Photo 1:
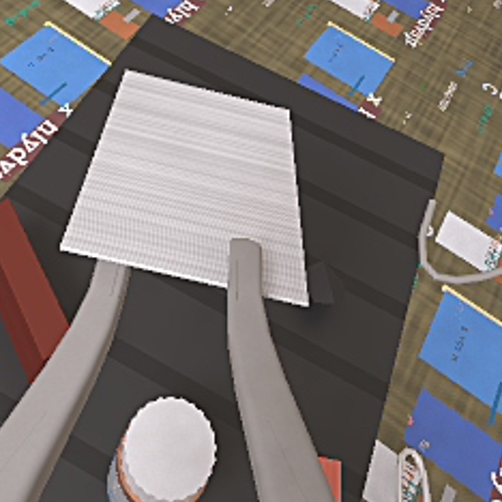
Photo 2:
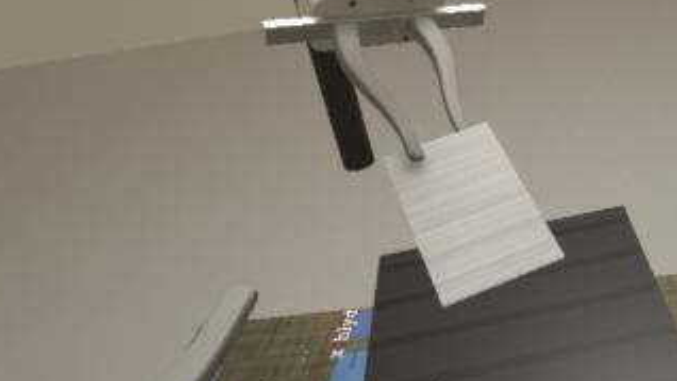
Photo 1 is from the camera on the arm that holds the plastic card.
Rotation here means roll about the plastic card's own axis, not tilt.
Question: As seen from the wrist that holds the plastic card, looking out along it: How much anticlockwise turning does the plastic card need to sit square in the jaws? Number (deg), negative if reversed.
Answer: 13
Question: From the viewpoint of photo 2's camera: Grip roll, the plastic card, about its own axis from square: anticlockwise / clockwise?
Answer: anticlockwise
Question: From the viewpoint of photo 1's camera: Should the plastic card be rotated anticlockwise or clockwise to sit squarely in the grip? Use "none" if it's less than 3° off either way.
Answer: anticlockwise
